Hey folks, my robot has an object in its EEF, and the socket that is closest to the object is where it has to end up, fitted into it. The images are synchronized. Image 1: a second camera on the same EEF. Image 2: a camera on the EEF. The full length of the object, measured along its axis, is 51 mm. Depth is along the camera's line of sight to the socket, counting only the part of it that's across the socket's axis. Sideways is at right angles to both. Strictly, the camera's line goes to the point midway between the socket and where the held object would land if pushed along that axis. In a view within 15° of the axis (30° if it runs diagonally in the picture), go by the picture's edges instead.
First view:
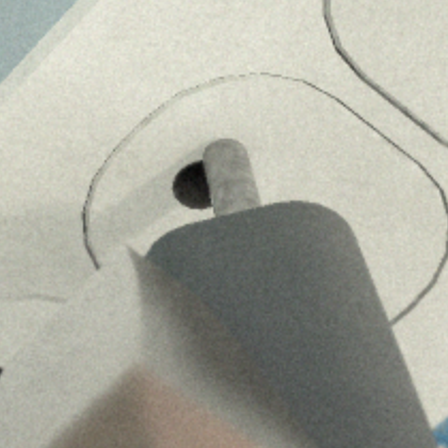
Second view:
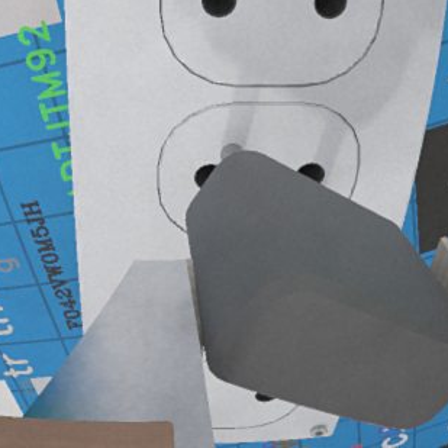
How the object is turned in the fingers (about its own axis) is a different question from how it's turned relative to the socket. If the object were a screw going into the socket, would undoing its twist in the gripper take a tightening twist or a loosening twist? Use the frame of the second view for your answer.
It would take a loosening twist of 30 degrees.
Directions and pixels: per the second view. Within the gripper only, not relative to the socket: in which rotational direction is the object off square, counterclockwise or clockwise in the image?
Clockwise
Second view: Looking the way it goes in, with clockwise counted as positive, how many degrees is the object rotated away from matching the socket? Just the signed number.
+30
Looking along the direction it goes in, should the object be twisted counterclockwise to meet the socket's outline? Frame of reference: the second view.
Yes.
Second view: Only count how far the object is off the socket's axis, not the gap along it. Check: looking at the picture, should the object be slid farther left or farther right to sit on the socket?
Farther left
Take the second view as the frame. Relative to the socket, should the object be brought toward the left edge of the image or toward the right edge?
It should be brought toward the left edge.
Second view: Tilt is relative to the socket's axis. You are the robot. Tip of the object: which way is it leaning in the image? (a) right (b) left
b
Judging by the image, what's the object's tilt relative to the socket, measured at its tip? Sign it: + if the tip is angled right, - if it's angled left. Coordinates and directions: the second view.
-4°
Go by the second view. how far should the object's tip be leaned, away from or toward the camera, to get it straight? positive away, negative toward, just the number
-4°
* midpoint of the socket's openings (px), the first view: (268, 233)
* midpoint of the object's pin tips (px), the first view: (248, 227)
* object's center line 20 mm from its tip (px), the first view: (287, 380)
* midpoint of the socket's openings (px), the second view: (260, 177)
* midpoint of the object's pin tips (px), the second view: (273, 175)
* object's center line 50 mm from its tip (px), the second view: (361, 364)
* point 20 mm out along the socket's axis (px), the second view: (277, 243)
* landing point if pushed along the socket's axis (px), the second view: (273, 174)
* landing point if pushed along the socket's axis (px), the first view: (248, 225)
